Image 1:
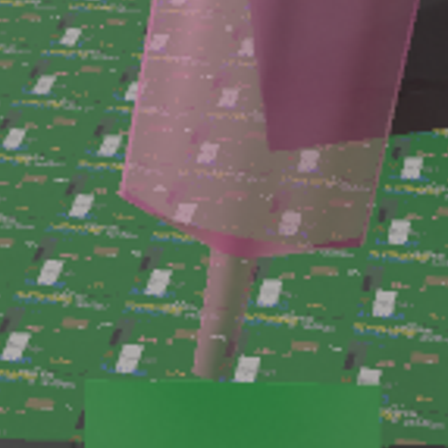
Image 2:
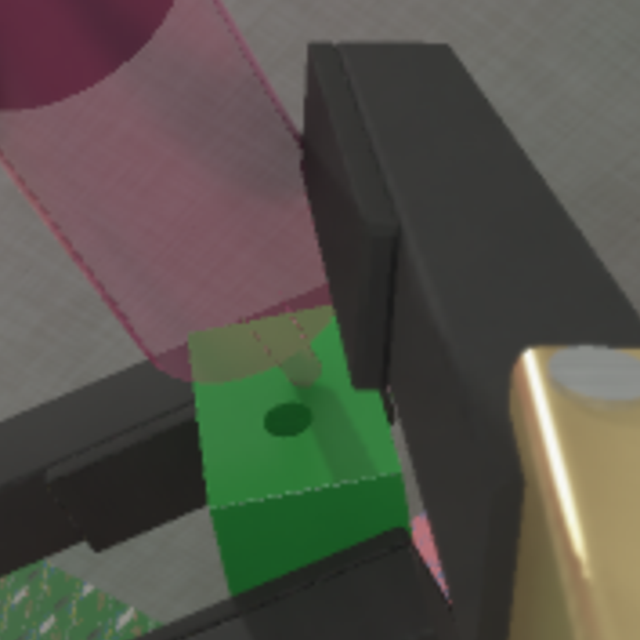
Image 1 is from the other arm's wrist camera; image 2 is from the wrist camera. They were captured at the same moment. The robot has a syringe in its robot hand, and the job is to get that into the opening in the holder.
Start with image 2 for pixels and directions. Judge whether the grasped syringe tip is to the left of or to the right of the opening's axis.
right
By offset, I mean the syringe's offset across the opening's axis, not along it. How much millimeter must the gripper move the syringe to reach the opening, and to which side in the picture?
2 mm to the left
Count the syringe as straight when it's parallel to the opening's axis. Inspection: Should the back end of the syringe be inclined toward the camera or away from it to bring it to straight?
The back end should be inclined 11° away from the camera.
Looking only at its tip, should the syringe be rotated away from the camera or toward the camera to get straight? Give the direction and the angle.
Toward the camera, 11°
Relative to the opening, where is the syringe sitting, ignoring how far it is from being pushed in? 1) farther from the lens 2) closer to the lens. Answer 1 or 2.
1
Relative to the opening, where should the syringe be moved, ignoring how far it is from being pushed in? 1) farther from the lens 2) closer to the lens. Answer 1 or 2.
2
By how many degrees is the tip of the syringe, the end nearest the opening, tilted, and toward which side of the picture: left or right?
16° to the right
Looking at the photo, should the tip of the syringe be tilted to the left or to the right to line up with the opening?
To the left.
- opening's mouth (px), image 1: [267, 382]
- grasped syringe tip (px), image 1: [211, 374]
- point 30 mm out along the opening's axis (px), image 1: [273, 14]
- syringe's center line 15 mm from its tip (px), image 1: [246, 198]
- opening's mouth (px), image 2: [288, 419]
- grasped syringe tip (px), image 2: [305, 372]
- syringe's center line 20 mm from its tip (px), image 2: [209, 228]
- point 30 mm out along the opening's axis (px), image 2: [226, 116]
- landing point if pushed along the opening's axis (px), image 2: [306, 378]
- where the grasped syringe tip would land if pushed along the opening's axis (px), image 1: [210, 382]
